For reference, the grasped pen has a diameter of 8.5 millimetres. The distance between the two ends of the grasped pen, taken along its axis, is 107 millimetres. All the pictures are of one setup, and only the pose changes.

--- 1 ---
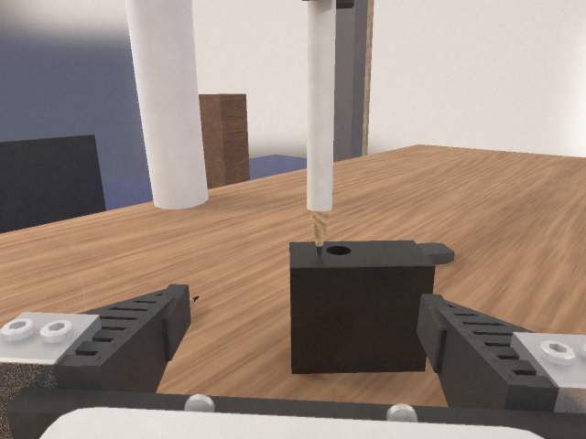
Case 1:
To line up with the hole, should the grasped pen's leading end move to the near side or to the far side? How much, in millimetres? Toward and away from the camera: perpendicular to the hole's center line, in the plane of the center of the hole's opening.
7.3 mm to the far side

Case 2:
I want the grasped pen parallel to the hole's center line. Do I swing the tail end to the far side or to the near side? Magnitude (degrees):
0 degrees
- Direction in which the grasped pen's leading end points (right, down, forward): [0.01, 0.95, 0.30]

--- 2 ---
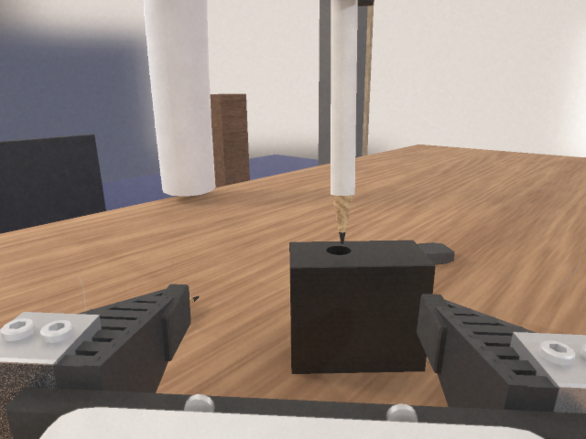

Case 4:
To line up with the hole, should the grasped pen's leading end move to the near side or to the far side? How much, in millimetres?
3.3 mm to the far side

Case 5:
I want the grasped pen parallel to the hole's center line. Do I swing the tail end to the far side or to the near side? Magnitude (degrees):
6 degrees to the near side
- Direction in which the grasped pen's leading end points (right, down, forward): [0.01, 0.98, 0.19]
